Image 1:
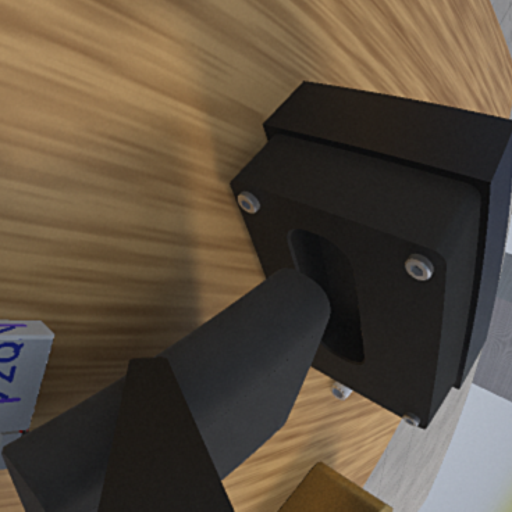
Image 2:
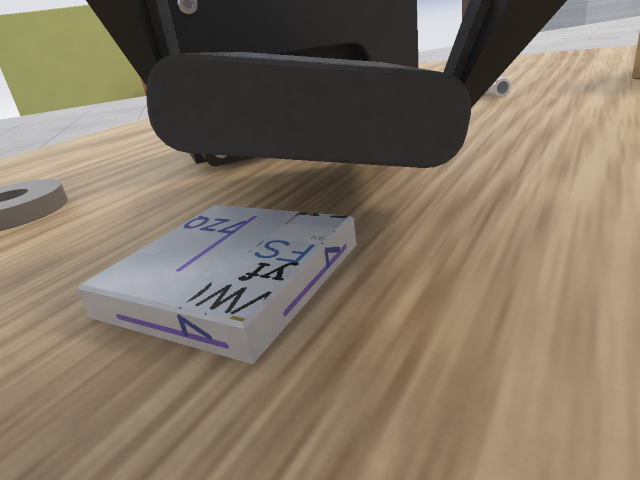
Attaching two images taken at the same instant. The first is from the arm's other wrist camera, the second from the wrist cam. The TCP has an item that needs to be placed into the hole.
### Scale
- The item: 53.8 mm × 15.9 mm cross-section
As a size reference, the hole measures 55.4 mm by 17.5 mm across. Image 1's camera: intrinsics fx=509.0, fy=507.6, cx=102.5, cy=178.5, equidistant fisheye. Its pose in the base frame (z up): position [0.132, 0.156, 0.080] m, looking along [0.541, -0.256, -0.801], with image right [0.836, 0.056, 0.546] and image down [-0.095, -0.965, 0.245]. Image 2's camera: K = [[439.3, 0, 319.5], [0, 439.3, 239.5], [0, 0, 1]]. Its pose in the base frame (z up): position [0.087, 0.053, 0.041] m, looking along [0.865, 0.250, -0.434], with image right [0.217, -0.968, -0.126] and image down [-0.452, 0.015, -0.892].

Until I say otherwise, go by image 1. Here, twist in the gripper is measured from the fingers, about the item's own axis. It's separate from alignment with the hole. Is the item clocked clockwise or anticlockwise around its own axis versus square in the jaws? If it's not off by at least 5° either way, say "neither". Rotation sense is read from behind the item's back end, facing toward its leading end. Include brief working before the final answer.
Across its leading end, its midline runs from (260, 340) to (305, 373)
Square in the fingers, that would run from (260, 340) to (305, 373)
So it's rolled about 0°
Final answer: neither
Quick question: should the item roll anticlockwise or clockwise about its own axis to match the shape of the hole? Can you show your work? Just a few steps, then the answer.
Across its leading end, its midline runs from (260, 340) to (305, 373)
Matched to the hole, that would run from (259, 344) to (306, 369)
So it's rolled about 12° clockwise
Final answer: anticlockwise
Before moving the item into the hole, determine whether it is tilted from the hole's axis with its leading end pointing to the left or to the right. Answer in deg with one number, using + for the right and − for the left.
7
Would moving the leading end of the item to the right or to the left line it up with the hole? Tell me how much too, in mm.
right, 1.6 mm
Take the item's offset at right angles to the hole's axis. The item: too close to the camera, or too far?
Too close
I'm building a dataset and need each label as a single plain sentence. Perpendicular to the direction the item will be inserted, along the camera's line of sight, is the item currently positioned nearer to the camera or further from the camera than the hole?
It is positioned nearer to the camera.
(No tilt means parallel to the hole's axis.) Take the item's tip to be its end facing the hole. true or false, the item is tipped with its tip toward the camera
false
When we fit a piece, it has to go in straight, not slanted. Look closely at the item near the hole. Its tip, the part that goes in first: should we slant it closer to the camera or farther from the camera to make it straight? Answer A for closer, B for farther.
A
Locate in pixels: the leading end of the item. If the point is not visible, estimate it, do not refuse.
(282, 357)
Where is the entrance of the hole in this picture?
(330, 306)
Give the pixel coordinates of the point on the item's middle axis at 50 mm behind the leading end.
(116, 484)
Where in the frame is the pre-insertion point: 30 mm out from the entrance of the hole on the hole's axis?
(257, 396)
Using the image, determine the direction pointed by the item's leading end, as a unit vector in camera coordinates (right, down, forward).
[0.80, -0.33, 0.50]
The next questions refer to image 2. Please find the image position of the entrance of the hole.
(299, 79)
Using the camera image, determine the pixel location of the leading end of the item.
(311, 85)
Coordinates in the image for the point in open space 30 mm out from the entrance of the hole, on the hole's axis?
(335, 84)
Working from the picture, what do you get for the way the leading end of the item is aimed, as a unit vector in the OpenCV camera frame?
[-0.01, -0.40, 0.92]
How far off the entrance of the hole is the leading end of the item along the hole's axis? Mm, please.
19.4 mm
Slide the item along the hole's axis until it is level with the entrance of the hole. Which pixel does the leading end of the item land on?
(290, 81)
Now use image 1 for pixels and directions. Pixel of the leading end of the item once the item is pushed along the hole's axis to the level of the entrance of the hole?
(328, 299)
